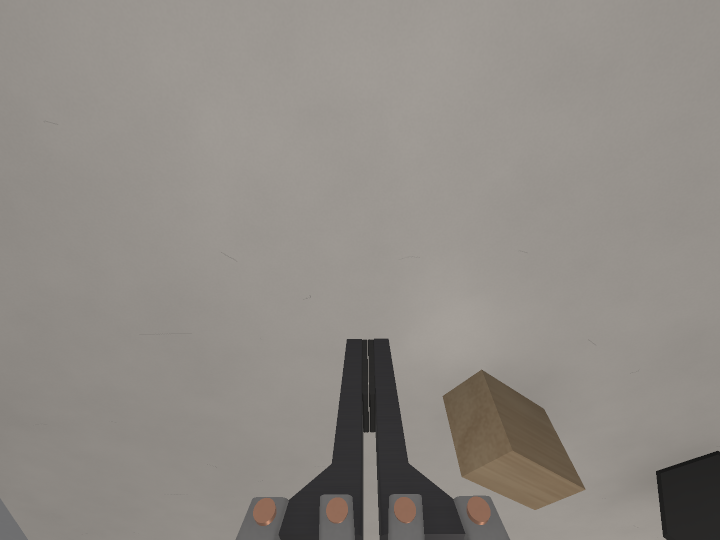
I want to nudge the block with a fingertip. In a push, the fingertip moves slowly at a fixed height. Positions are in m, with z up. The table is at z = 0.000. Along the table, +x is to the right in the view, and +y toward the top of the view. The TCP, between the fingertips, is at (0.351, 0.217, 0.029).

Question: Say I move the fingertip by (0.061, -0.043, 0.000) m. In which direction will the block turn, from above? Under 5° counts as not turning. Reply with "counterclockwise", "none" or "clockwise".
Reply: clockwise

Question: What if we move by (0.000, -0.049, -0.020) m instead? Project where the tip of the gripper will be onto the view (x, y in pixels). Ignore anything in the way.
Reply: (366, 395)
